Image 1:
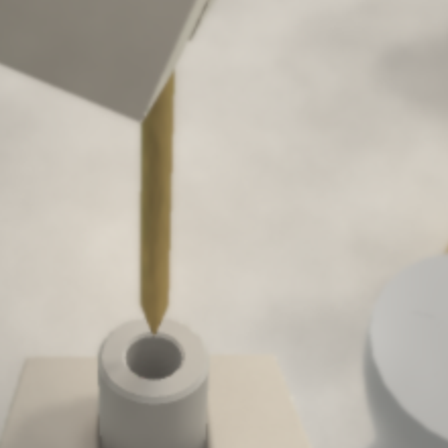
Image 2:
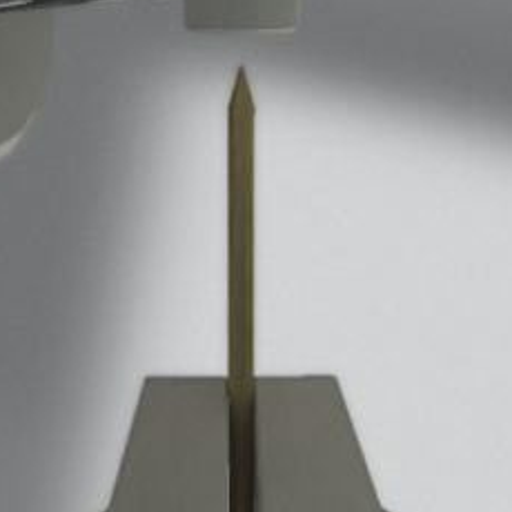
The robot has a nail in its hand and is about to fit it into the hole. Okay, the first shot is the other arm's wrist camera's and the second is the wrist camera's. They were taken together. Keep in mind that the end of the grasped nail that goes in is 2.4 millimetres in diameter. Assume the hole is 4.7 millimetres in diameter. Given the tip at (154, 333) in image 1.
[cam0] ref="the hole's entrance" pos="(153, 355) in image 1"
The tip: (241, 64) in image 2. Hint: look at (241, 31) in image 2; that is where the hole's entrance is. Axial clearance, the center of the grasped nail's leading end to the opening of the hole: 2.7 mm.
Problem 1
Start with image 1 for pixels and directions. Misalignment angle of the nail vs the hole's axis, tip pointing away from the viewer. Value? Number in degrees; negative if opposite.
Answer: 0
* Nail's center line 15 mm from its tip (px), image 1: (156, 194)
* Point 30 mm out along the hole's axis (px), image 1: (157, 52)
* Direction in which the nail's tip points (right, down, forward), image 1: [0.00, 0.79, 0.61]
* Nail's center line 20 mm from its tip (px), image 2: (241, 297)
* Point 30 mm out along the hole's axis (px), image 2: (241, 378)
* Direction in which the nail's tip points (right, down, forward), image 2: [0.00, -0.99, -0.16]
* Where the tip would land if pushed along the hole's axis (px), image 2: (241, 31)
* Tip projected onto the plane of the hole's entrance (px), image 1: (153, 355)
